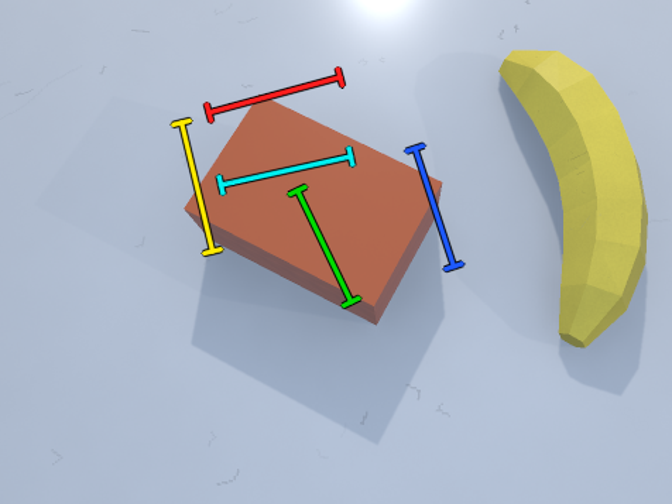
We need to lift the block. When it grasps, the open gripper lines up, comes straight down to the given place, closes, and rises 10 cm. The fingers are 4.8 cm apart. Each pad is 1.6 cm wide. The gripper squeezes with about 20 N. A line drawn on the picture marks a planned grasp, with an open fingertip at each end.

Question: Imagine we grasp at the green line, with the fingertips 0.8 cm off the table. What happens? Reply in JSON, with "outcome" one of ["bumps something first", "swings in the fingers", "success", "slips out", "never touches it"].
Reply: {"outcome": "bumps something first"}
